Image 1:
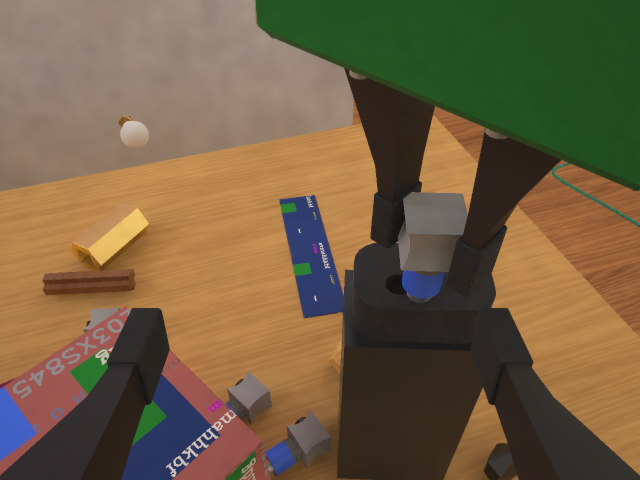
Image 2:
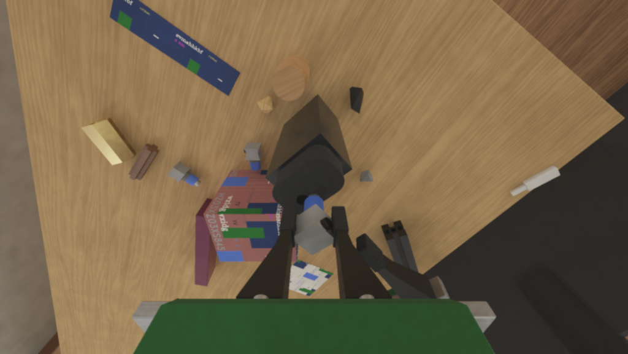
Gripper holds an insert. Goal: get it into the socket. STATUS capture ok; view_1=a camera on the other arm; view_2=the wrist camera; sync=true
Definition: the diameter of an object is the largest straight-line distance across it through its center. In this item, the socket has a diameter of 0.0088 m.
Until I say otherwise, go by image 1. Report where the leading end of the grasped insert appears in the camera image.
(419, 293)
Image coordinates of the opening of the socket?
(398, 284)
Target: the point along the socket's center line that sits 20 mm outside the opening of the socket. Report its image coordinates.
(405, 241)
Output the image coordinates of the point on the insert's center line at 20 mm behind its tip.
(428, 250)
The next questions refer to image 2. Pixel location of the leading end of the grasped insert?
(314, 198)
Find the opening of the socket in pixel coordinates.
(302, 200)
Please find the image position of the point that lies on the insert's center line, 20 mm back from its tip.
(314, 219)
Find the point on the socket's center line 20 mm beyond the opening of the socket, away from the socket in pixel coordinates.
(301, 221)
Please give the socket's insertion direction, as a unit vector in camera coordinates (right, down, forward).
[0.00, -0.53, 0.85]
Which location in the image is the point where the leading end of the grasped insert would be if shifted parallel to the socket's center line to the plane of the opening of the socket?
(314, 198)
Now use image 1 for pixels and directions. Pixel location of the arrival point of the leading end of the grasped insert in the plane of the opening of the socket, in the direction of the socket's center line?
(419, 293)
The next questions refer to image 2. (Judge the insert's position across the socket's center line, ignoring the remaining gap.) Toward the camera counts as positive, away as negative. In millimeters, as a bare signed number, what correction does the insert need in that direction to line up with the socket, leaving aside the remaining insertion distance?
-2
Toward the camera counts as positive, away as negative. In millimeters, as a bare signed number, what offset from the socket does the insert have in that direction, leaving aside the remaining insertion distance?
2
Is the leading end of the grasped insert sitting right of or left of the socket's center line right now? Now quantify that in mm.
right, 7 mm
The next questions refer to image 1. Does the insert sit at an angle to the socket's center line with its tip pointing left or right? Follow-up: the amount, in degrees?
0°
